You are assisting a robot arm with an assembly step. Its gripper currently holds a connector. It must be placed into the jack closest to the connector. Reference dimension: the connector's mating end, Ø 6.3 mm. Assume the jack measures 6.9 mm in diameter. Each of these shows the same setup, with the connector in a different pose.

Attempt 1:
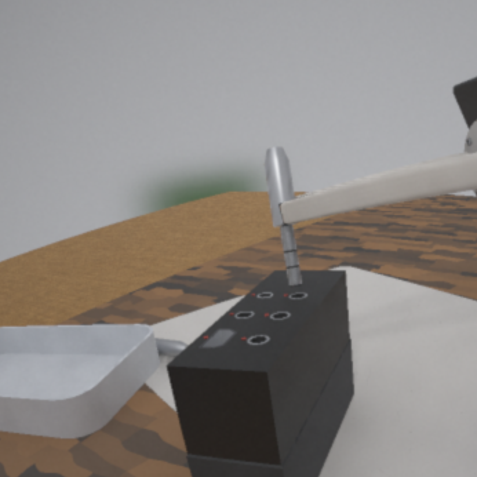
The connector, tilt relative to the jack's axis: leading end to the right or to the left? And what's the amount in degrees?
4.0 degrees right

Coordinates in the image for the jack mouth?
x=298, y=295

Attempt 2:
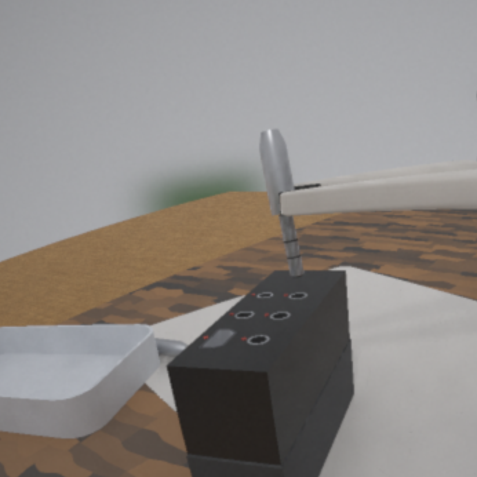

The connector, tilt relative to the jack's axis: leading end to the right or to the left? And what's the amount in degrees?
6.2 degrees right

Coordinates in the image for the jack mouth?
x=298, y=295

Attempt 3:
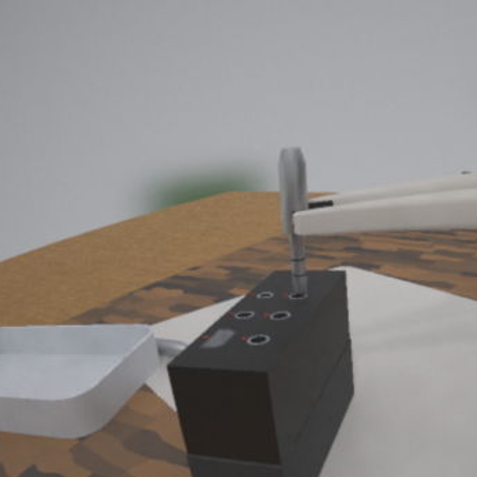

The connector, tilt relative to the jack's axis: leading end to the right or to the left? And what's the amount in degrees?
0.7 degrees left

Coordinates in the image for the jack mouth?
x=298, y=295

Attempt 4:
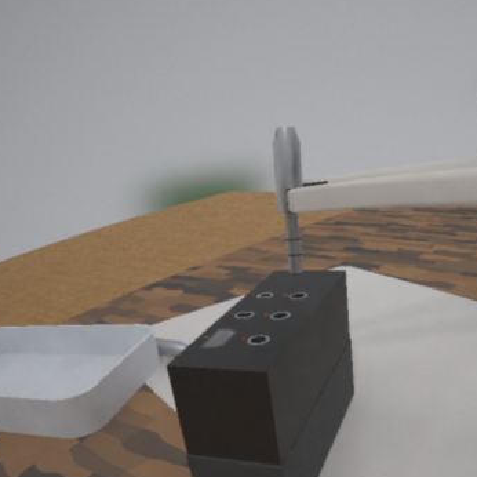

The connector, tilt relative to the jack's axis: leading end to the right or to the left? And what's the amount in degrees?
0.2 degrees left

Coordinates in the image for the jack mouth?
x=298, y=295
